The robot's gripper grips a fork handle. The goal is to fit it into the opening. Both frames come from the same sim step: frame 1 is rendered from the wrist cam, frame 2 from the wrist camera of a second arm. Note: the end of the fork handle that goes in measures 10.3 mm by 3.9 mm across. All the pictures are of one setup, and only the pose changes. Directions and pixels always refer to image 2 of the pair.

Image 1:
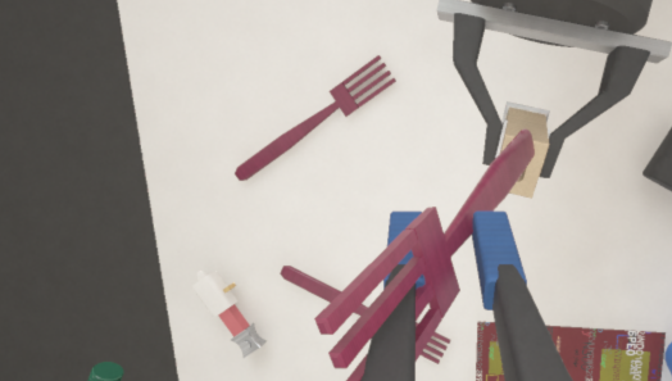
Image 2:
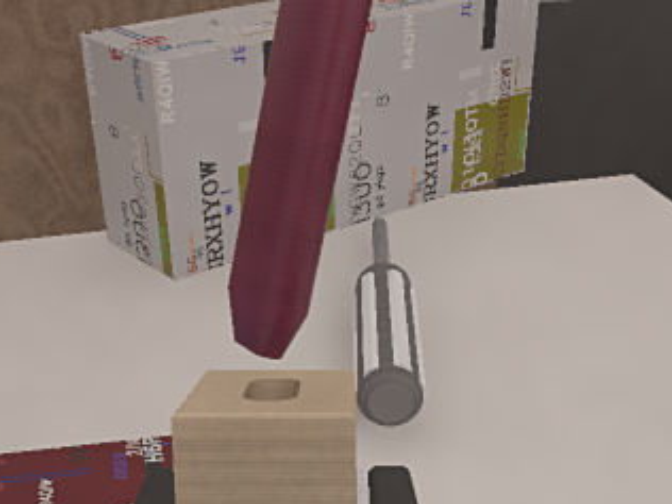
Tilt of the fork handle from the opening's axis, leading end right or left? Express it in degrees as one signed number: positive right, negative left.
-12.6
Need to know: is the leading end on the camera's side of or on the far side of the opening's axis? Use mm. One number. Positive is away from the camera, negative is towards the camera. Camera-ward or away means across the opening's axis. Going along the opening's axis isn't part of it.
-13
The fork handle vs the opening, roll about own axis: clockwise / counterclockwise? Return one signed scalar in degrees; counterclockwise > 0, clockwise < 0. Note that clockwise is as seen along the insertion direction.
27.9
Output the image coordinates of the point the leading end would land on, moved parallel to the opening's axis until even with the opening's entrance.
(259,417)
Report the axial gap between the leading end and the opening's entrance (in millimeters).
6

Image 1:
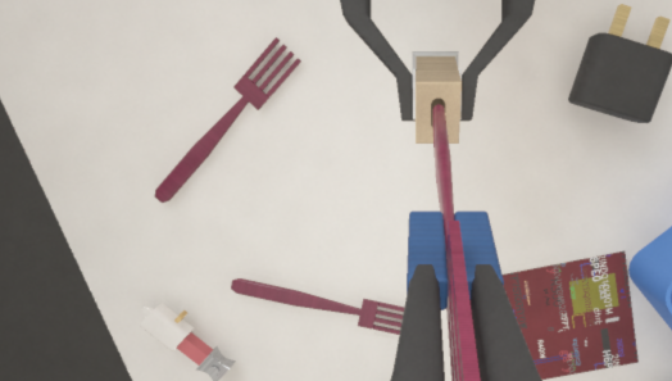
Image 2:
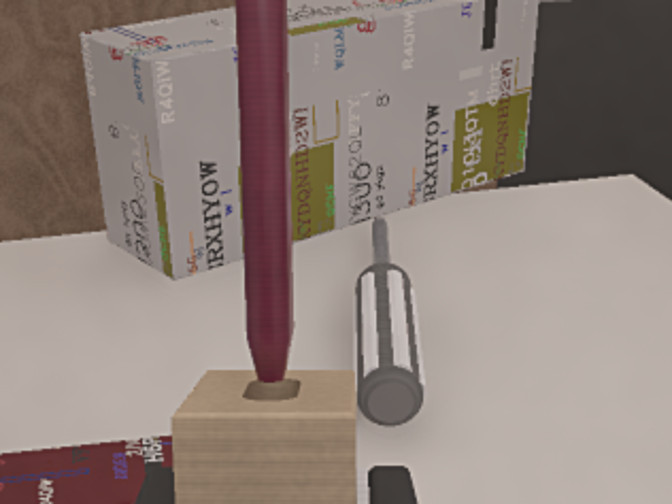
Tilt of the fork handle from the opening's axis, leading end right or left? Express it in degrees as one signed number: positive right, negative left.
0.0
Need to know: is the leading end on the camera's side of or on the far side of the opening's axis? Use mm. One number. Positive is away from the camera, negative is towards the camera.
0
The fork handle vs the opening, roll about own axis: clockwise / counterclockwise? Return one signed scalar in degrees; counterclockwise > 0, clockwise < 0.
0.0
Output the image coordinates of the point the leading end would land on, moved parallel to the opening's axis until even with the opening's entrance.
(272,389)
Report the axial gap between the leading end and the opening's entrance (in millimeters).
1

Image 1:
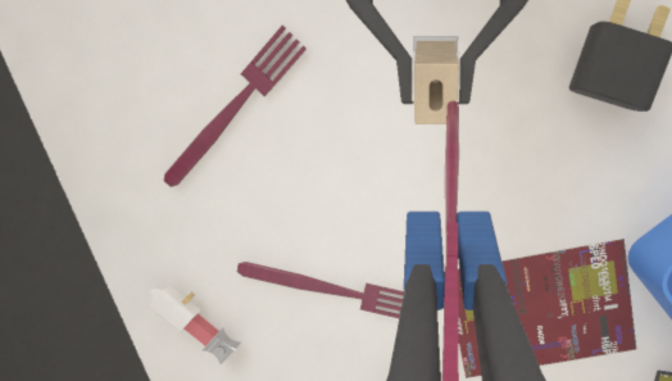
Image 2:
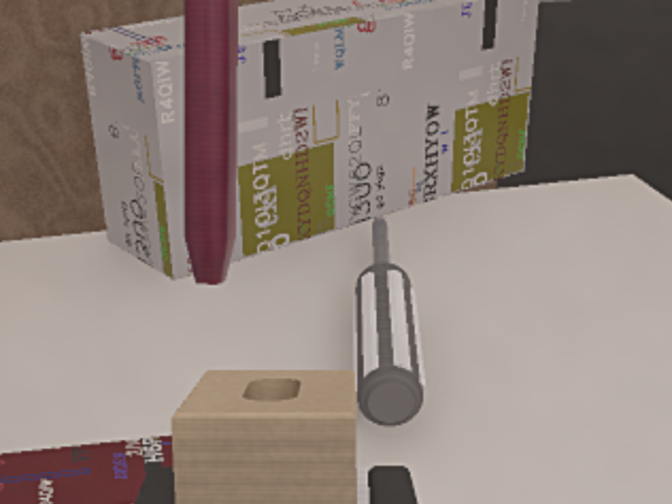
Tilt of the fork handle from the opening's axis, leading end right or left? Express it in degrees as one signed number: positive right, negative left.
-2.6
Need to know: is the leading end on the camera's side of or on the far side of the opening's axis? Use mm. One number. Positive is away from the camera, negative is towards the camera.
3
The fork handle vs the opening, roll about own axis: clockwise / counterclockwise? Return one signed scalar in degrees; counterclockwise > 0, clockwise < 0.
0.0
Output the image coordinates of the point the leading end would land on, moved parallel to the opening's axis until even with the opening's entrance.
(215,384)
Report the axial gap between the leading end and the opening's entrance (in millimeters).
10
